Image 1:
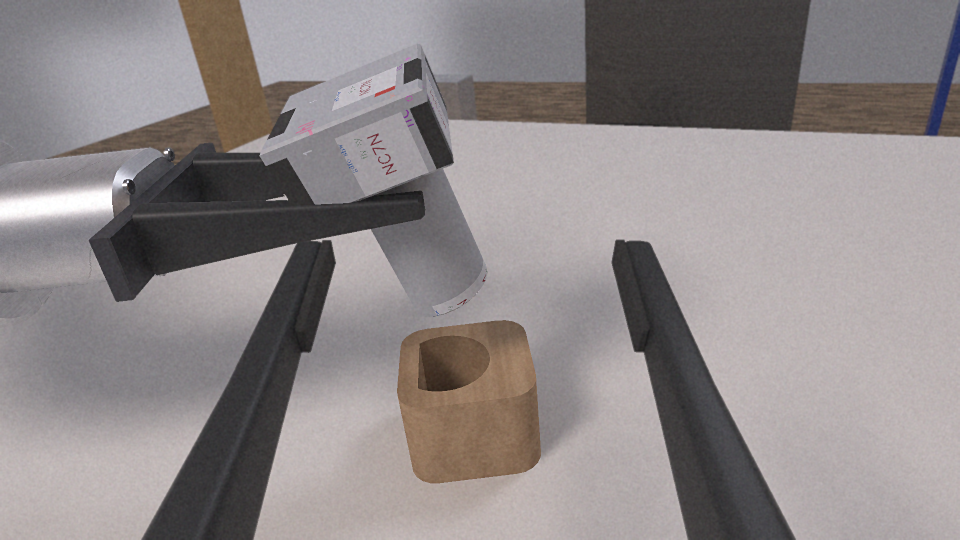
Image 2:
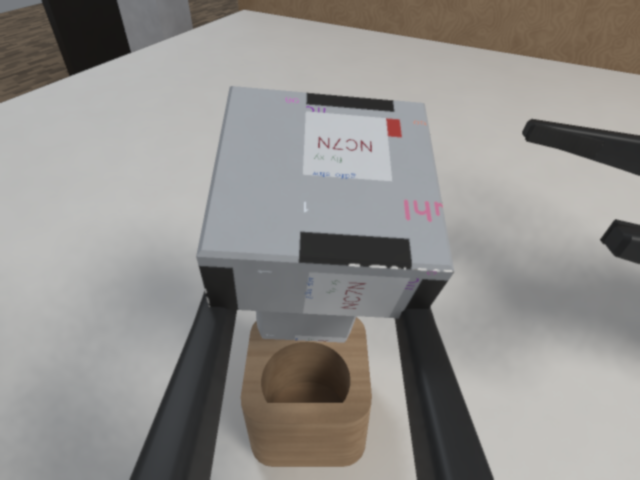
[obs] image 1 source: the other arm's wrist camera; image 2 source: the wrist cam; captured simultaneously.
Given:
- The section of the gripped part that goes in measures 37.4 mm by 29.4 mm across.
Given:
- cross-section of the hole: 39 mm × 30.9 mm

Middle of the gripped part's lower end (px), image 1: [444, 286]
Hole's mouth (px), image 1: [445, 361]
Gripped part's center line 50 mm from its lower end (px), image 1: [391, 182]
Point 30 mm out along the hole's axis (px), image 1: [436, 302]
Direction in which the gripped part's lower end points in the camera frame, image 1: [0.35, 0.76, 0.55]
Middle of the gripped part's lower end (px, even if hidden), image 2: [304, 315]
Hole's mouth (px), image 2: [305, 378]
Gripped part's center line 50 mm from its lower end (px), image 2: [315, 246]
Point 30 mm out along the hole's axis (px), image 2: [304, 336]
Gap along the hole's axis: 37 mm
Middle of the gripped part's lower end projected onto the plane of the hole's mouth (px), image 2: [306, 369]
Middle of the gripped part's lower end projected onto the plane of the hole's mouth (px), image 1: [455, 361]

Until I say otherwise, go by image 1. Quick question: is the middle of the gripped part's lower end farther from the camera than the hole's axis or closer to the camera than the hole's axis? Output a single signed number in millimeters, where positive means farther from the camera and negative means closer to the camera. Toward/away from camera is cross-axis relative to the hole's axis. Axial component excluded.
-1

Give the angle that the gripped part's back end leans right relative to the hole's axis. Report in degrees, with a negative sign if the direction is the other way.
-16

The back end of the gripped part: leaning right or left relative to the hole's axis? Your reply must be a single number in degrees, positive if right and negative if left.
-16

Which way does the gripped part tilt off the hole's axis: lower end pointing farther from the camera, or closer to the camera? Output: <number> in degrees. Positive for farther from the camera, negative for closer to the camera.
5

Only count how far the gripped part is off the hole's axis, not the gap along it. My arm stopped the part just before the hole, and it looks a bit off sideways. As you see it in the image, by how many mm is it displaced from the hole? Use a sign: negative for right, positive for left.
-4 mm

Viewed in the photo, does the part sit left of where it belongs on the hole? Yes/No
No

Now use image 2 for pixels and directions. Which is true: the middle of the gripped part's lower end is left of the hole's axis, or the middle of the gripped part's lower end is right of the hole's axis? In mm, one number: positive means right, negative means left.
1
